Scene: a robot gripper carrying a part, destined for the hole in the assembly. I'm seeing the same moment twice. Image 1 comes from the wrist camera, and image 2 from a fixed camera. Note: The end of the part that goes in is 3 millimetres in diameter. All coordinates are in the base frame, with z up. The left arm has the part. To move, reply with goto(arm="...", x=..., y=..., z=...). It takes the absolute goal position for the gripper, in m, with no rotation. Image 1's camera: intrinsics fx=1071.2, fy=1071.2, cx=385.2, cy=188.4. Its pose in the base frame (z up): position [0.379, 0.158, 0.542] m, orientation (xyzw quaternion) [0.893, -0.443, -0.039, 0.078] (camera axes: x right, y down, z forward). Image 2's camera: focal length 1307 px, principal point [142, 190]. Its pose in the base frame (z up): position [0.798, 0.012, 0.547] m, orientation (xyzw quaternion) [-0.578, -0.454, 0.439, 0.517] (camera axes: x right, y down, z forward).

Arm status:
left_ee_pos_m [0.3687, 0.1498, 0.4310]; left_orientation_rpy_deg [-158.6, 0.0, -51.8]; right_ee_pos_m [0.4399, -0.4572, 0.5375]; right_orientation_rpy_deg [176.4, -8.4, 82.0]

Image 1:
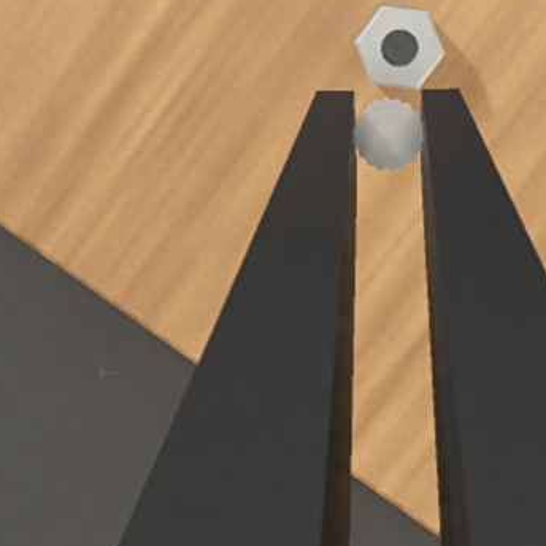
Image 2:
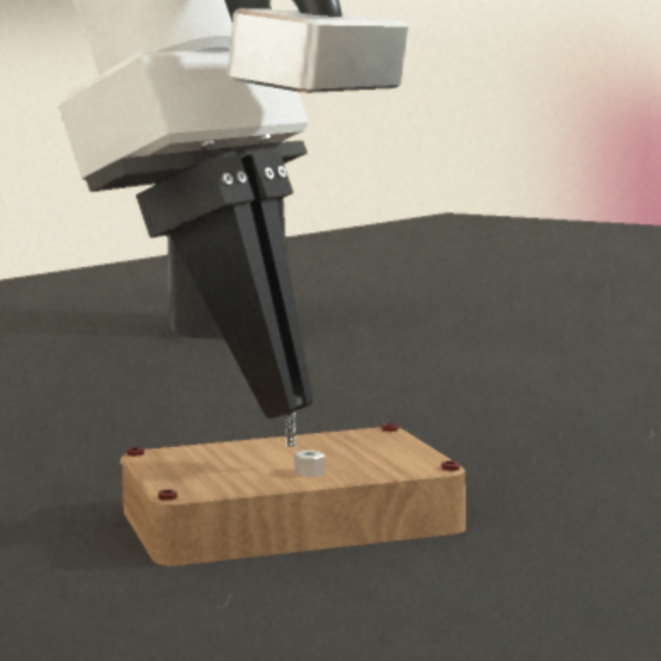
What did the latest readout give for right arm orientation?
[176.4, -8.4, 82.0]

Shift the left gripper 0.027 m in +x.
goto(arm="left", x=0.3957, y=0.1498, z=0.4310)
